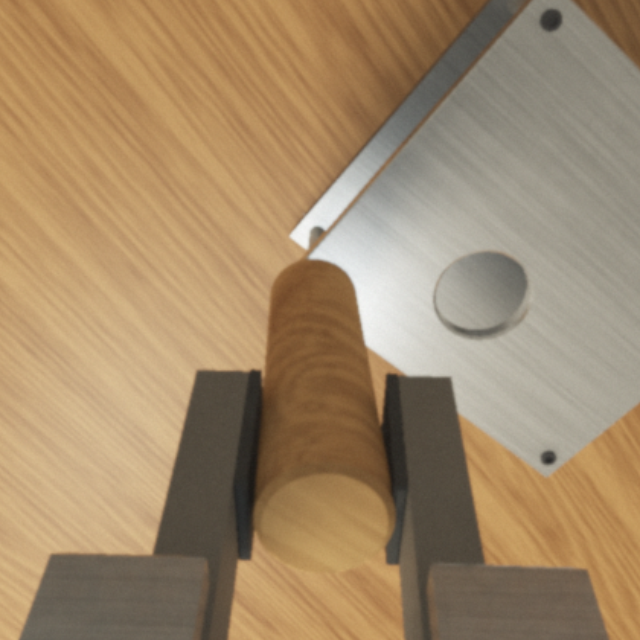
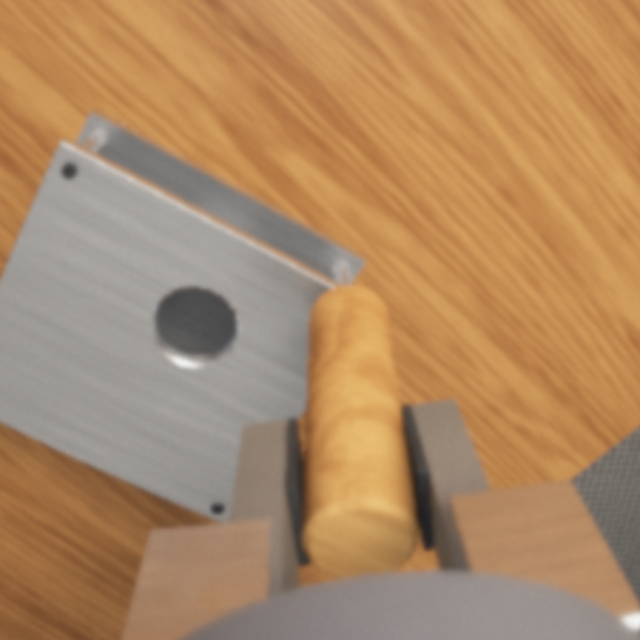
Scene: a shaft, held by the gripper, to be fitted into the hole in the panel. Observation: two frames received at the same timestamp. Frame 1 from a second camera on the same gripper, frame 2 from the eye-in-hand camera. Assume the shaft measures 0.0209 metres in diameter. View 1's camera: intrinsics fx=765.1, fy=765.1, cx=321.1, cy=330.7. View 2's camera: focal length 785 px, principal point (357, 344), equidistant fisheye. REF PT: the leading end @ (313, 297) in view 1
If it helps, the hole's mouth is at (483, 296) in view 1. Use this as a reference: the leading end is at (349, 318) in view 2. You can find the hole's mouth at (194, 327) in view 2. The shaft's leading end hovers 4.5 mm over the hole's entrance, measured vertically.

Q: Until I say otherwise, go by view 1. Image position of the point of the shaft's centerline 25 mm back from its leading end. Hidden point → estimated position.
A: (316, 345)
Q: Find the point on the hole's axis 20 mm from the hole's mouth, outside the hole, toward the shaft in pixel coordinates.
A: (498, 335)
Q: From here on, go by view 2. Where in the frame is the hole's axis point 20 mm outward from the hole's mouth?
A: (186, 365)
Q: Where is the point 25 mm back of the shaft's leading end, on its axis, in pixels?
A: (351, 371)
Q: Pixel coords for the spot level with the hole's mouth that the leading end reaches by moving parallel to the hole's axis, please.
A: (347, 311)
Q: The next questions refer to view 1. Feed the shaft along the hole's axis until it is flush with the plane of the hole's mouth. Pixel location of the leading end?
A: (314, 289)
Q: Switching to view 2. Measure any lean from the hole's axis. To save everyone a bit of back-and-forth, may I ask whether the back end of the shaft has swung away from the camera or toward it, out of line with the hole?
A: Away
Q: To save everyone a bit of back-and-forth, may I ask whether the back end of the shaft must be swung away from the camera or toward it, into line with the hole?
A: Toward
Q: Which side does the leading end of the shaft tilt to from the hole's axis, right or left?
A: right
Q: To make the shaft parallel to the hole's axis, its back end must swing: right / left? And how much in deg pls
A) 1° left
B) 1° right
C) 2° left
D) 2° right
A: D
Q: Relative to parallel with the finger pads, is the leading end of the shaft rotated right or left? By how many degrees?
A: 3° right
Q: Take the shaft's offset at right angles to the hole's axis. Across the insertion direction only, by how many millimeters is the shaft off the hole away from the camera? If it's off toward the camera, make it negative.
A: -6.9 mm
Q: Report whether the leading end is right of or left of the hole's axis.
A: right
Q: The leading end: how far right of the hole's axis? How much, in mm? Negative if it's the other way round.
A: 41.1
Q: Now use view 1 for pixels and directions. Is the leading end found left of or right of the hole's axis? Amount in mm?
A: 40.5 mm left
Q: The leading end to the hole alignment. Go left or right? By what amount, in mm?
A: 40.5 mm right
